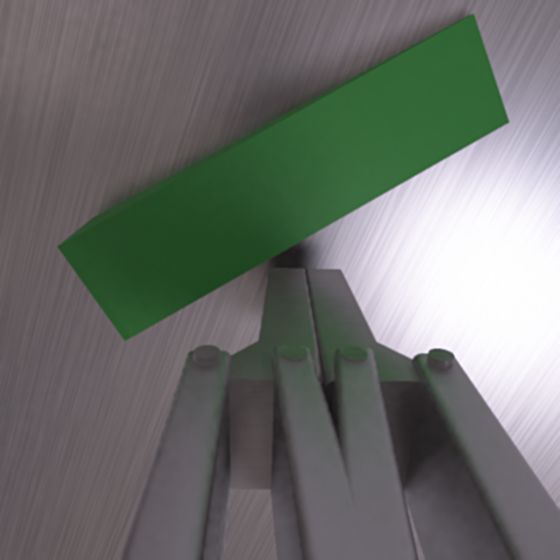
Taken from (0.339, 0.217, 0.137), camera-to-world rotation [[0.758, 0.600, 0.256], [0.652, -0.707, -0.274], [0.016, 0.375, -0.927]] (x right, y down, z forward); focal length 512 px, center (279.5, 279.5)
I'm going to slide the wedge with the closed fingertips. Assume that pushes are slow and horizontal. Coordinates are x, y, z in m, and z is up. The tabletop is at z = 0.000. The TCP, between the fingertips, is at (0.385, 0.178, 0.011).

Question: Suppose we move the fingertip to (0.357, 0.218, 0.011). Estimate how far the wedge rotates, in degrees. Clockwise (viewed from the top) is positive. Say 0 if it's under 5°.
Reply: -36

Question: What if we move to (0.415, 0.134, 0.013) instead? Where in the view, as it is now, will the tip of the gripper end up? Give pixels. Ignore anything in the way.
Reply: (282, 466)

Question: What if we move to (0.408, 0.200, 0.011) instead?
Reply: (421, 303)

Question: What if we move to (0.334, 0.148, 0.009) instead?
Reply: (87, 272)
